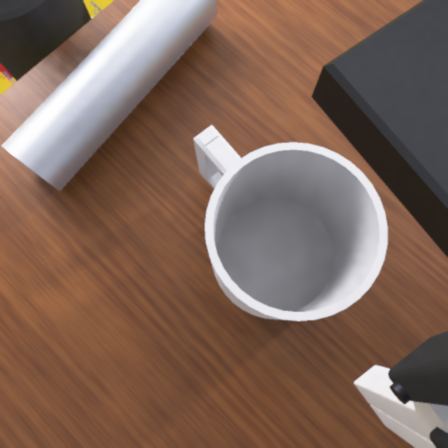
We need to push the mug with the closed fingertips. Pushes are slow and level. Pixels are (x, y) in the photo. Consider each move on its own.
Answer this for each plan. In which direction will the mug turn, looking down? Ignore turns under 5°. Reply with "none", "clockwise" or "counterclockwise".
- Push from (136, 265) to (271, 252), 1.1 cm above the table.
counterclockwise
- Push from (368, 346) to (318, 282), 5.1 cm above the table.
none
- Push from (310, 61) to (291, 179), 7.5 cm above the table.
none
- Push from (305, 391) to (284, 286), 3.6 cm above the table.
none
